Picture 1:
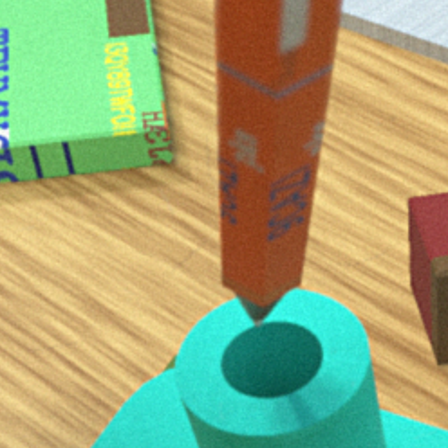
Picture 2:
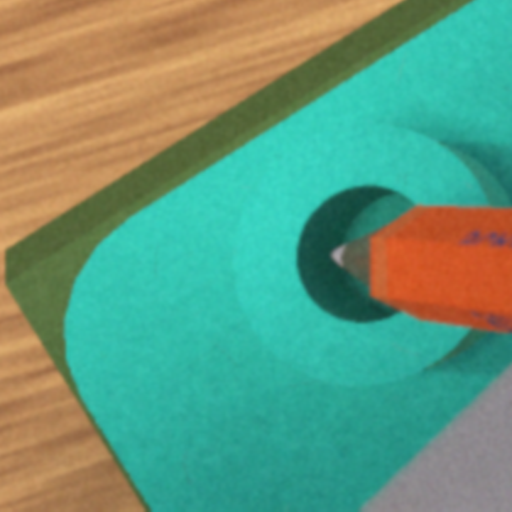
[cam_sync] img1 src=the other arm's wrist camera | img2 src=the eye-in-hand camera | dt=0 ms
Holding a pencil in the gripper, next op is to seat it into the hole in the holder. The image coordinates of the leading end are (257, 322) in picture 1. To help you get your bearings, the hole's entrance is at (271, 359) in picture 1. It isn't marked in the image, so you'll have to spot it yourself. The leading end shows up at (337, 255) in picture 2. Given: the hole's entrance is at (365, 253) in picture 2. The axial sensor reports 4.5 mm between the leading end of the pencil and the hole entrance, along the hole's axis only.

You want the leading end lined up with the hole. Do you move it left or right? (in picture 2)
right

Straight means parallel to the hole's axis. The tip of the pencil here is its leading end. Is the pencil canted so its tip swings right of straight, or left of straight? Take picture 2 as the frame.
Left

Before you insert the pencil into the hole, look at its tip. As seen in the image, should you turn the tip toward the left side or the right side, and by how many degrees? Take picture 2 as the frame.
The right side, 28 degrees

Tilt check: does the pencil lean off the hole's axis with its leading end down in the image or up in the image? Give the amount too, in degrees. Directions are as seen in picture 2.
2 degrees up

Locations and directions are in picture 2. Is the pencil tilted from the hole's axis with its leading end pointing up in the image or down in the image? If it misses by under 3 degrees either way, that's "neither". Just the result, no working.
neither
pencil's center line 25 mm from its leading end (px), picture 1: (262, 238)
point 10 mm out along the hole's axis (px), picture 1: (255, 296)
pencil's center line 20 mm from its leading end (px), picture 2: (427, 263)
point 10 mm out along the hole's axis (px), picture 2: (348, 253)
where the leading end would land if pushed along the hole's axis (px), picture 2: (345, 254)
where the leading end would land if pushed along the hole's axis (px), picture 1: (264, 350)

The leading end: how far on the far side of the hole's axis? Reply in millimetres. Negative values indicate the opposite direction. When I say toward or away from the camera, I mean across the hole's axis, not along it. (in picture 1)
1.6
